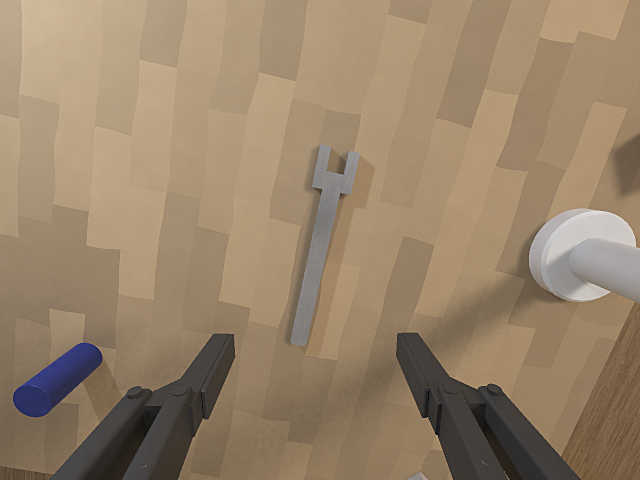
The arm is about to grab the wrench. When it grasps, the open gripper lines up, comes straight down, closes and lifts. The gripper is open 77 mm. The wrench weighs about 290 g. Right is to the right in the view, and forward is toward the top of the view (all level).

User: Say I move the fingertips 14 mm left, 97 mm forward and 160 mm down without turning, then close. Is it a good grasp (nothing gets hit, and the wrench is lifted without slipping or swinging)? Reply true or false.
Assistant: false
